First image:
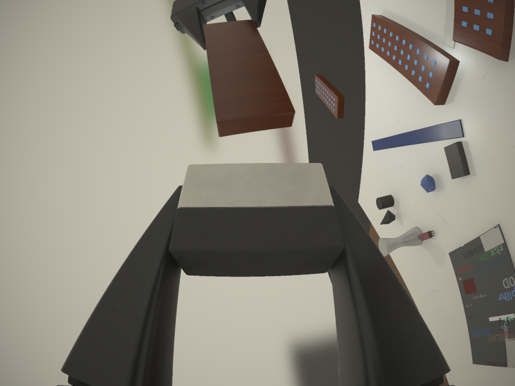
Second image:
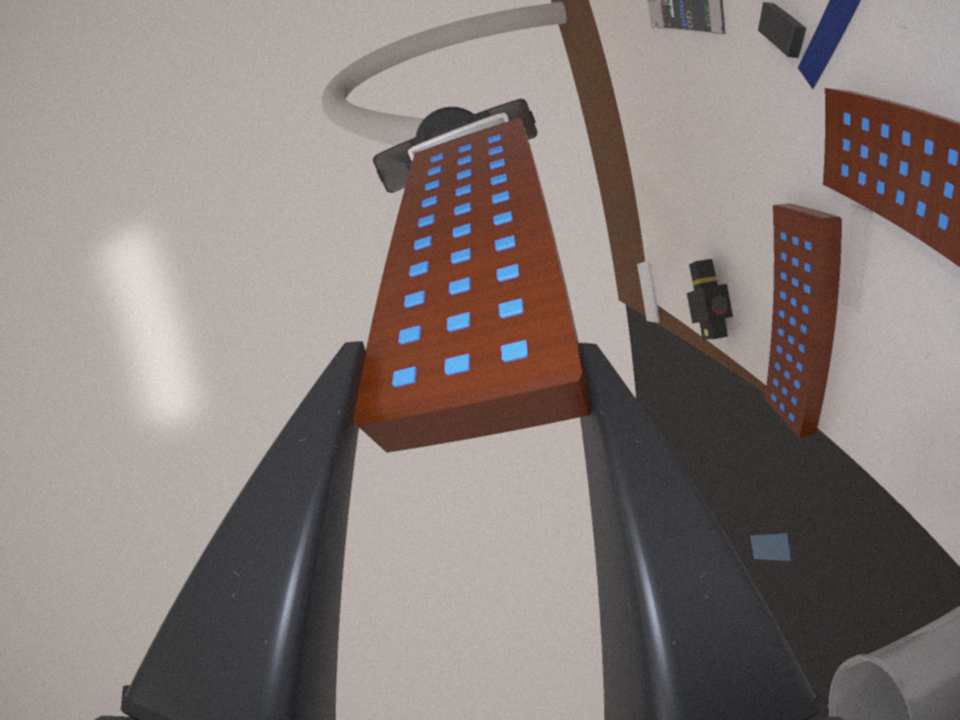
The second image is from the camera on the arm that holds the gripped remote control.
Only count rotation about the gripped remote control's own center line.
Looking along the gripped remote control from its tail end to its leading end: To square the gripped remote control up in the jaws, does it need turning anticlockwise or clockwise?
Clockwise
